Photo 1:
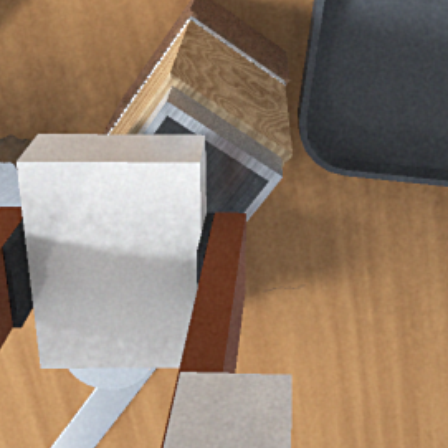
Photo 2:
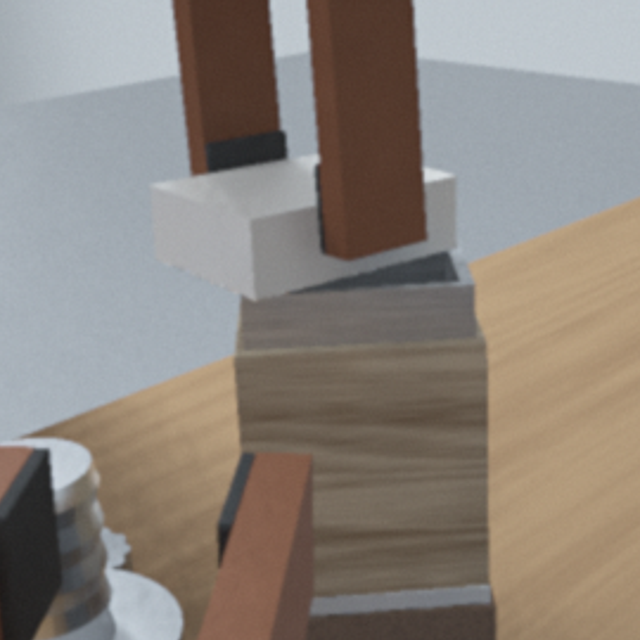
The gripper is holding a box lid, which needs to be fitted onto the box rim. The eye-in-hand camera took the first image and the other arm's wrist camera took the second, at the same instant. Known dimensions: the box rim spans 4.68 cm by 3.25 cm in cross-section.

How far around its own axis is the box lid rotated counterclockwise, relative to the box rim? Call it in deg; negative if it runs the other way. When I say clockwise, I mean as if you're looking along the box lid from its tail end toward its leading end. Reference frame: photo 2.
+35
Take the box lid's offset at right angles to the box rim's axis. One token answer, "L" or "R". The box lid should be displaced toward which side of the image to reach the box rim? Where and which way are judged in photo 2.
R
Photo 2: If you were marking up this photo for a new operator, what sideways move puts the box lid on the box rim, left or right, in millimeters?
Right, 9.9 mm
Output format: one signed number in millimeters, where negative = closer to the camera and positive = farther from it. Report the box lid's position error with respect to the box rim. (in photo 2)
5.1
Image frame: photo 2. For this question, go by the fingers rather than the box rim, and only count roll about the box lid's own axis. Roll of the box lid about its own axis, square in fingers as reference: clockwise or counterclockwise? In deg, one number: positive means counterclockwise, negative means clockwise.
0
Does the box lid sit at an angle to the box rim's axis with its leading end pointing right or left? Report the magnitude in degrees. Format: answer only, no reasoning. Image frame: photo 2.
left, 1°
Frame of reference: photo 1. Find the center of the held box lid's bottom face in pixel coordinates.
(128, 234)
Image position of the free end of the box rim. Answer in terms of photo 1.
(170, 213)
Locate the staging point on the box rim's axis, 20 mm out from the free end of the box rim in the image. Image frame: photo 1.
(159, 257)
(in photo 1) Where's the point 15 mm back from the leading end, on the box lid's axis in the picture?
(117, 268)
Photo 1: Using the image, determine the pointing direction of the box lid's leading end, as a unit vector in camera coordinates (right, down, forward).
[-0.04, -0.35, 0.93]
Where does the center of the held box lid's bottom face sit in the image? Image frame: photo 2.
(307, 254)
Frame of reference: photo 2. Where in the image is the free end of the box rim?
(355, 265)
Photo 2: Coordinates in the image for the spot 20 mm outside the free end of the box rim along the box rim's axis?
(351, 172)
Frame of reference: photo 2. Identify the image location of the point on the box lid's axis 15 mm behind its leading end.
(304, 185)
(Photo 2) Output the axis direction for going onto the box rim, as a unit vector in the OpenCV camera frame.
[0.01, 0.94, 0.33]
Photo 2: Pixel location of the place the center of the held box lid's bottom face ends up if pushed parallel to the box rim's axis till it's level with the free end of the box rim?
(308, 260)
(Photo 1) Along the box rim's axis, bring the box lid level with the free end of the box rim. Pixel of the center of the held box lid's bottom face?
(129, 231)
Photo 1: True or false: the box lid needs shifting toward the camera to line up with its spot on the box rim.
True
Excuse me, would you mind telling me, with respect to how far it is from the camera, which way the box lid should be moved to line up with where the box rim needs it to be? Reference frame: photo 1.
Nearer the camera
